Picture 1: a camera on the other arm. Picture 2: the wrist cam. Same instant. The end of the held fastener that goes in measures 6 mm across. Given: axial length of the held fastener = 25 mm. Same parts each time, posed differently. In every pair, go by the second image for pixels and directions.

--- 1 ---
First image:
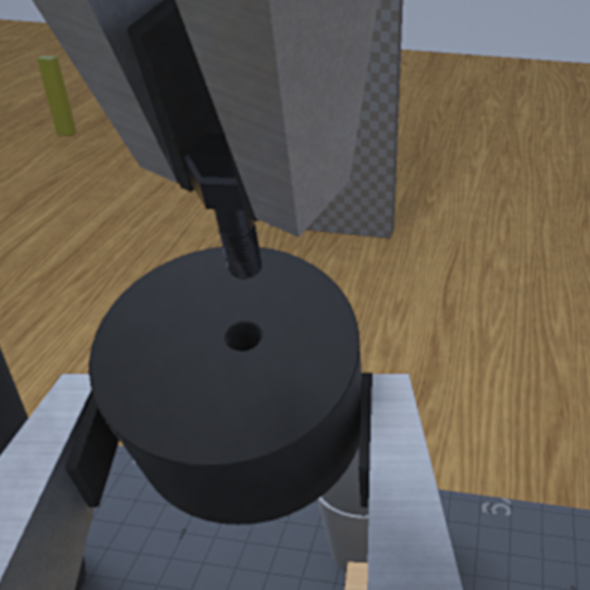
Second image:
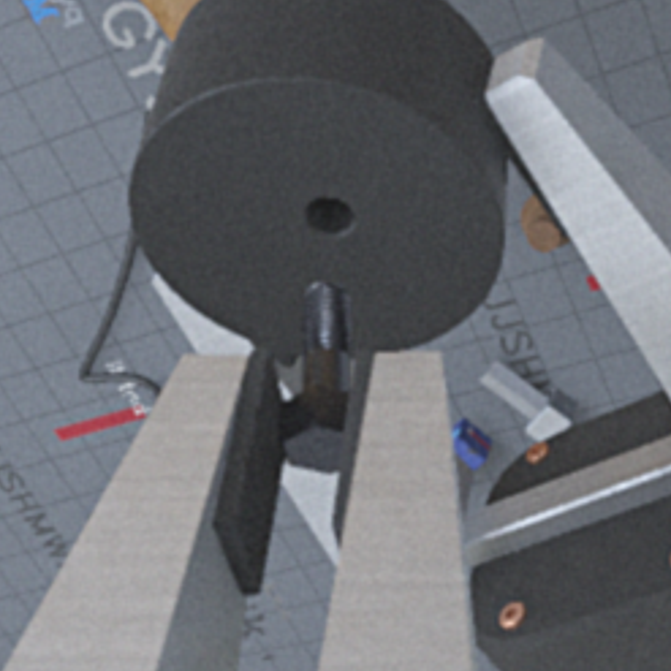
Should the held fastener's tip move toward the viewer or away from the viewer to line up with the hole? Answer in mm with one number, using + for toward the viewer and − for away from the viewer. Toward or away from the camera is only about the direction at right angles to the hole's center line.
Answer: -3.3

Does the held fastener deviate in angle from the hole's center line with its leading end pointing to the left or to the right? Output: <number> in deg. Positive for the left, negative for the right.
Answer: 5

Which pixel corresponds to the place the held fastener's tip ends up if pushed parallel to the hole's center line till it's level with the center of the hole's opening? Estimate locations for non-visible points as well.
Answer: [343, 200]

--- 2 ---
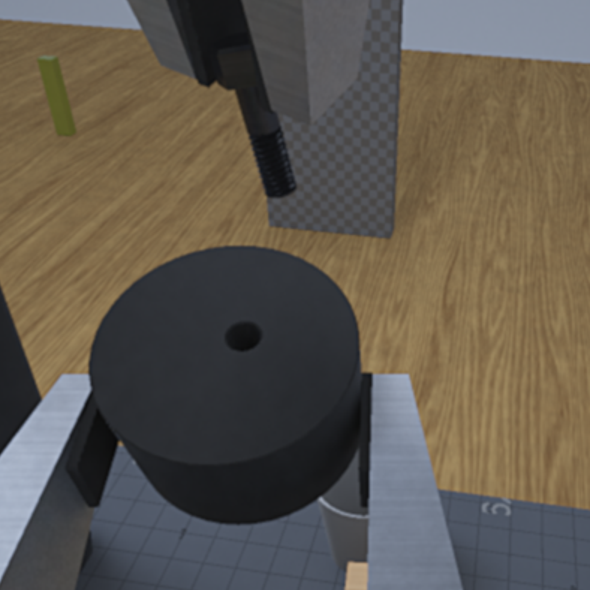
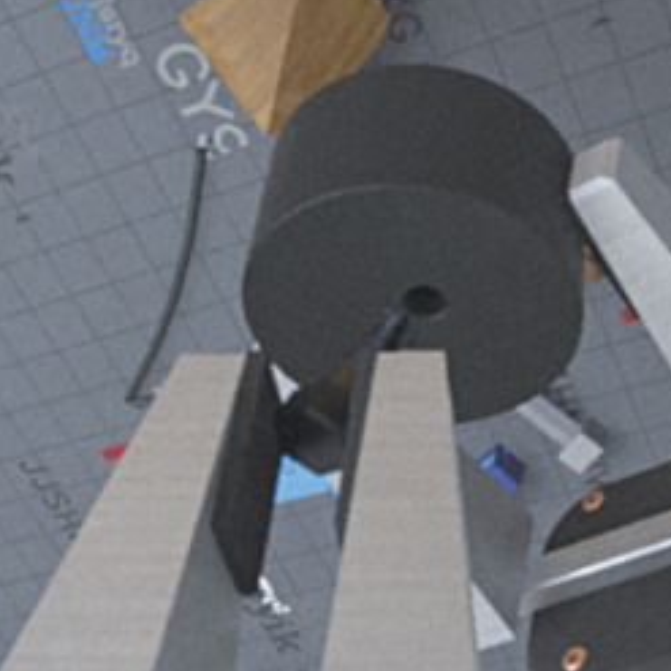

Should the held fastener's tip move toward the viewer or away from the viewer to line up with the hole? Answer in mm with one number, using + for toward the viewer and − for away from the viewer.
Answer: -17.3

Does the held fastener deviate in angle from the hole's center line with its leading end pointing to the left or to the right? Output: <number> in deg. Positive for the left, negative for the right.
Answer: -19

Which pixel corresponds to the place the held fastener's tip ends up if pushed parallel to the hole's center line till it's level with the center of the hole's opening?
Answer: [411, 212]

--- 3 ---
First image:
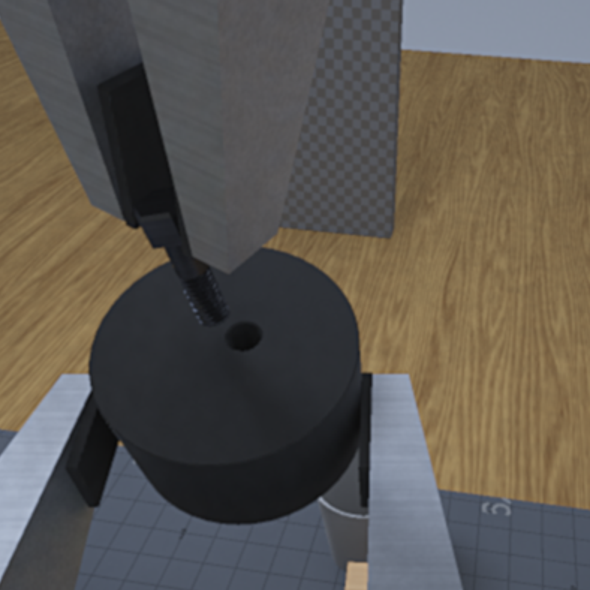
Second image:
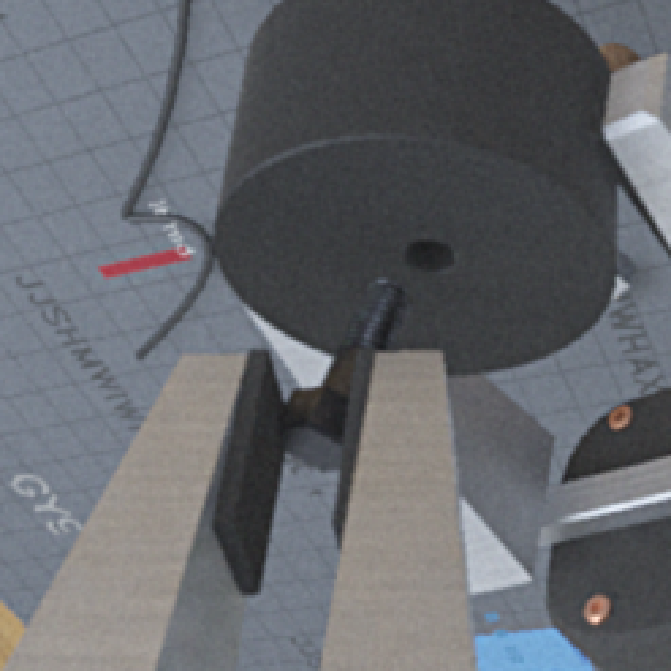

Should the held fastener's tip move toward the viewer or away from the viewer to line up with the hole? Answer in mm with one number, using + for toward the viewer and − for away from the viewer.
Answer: 2.2

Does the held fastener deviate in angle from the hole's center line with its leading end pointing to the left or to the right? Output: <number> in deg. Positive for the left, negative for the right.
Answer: -16

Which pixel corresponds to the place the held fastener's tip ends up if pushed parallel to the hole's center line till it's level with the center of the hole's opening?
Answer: [395, 264]

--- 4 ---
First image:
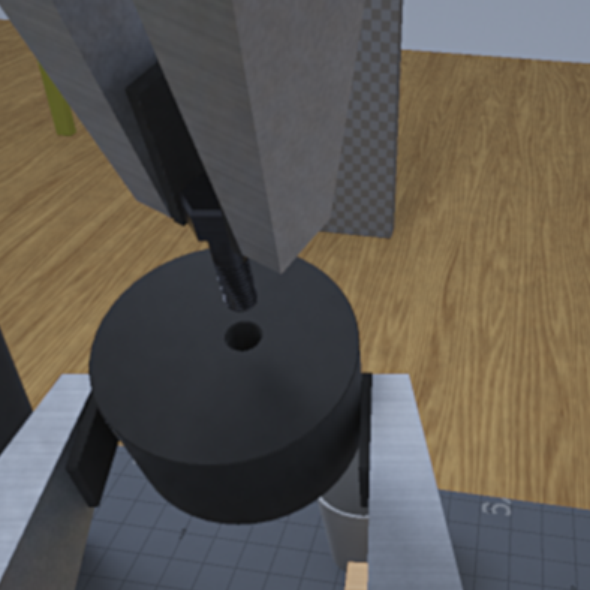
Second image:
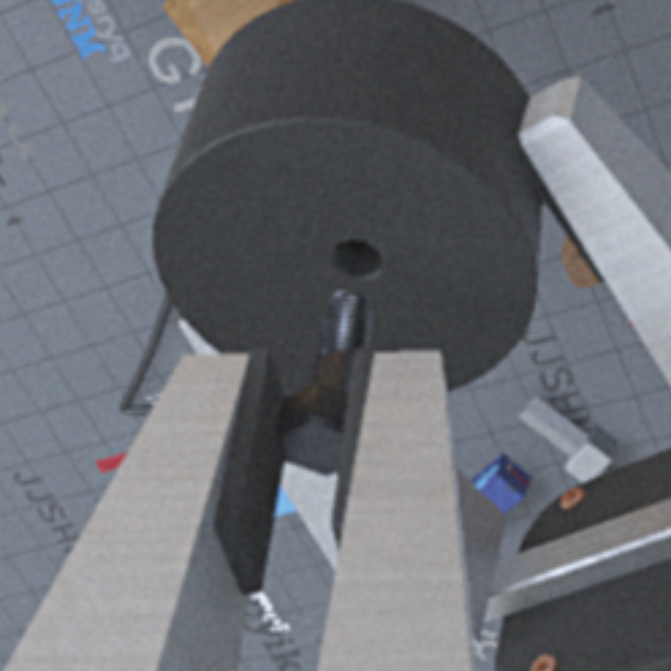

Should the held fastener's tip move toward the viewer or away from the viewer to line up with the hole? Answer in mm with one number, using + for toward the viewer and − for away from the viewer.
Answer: -1.4

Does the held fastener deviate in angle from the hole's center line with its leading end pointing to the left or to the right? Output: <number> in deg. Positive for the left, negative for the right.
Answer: -2

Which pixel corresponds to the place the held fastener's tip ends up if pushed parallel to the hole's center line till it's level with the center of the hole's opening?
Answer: [363, 253]

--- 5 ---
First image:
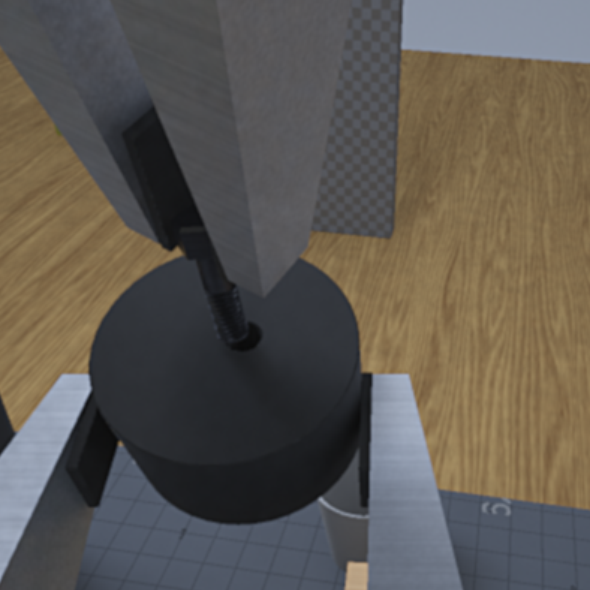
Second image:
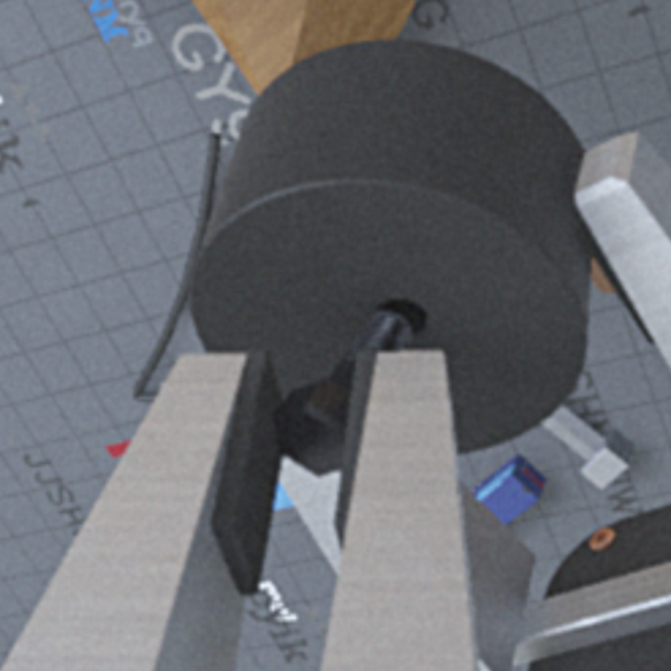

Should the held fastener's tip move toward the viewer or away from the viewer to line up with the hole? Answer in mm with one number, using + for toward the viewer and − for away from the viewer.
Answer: 1.4

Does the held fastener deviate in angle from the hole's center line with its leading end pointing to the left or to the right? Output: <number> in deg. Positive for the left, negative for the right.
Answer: -15

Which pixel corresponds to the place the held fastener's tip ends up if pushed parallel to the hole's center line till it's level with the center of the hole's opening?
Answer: [392, 325]

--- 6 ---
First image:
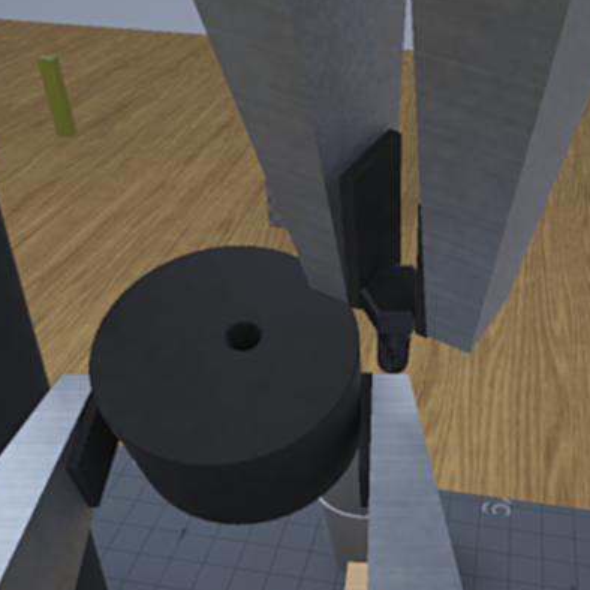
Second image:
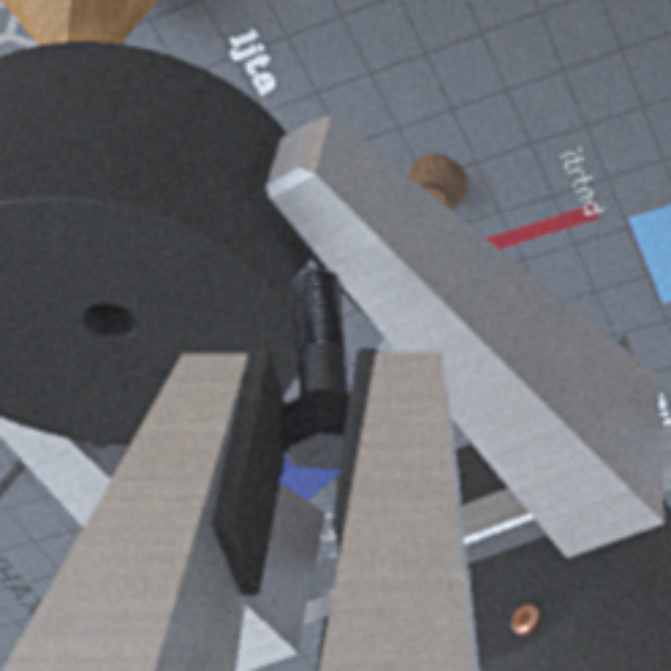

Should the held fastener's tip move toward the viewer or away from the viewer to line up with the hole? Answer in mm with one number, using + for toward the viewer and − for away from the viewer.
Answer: -16.7

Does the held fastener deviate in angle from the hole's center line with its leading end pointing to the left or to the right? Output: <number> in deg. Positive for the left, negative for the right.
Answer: 6

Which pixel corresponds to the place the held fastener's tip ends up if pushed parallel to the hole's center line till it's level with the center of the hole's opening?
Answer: [317, 266]
